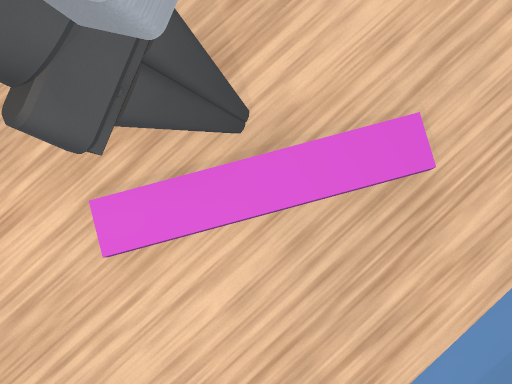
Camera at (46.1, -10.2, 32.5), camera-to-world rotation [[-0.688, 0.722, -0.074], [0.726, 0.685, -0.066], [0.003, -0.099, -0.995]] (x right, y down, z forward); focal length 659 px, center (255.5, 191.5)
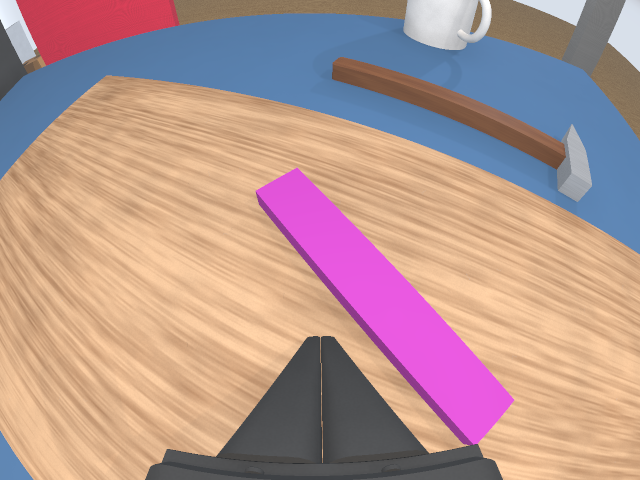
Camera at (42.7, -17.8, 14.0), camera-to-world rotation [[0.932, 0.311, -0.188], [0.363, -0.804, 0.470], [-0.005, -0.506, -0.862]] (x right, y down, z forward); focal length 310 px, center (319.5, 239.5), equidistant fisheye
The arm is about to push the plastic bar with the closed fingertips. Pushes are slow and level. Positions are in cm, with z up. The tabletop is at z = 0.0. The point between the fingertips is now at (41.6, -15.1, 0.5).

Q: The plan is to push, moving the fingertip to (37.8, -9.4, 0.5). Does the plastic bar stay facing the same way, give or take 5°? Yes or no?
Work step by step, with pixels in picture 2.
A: The push goes from (320, 339) to (293, 213).
In picture 2, it goes mostly up.
The center of mass is at (375, 294).
The push's line passes left of the center of mass.
Pushing up, left of the center of mass, turns it clockwise.
Answer: No
